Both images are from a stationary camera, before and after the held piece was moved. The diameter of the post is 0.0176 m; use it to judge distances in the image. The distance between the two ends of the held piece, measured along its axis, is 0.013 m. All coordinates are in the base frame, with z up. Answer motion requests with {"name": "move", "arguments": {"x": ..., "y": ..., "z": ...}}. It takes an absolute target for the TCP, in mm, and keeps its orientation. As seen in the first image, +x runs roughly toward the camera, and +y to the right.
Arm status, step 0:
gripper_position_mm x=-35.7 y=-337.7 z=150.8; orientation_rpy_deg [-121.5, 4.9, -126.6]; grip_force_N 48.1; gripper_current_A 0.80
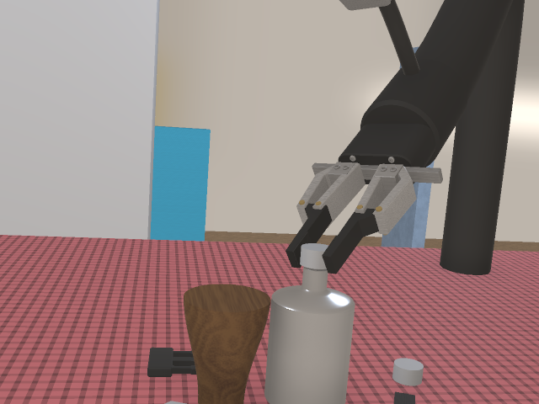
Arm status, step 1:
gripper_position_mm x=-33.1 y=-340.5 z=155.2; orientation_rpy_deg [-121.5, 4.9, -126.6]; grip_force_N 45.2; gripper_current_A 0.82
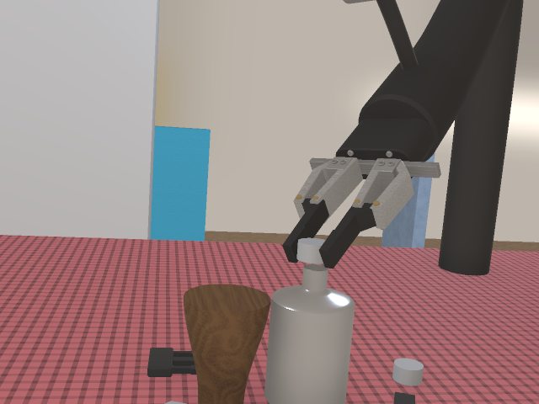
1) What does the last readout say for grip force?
45.2 N
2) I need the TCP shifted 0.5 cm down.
{"name": "move", "arguments": {"x": -33.1, "y": -340.5, "z": 150.2}}
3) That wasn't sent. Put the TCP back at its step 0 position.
{"name": "move", "arguments": {"x": -35.7, "y": -337.7, "z": 150.8}}
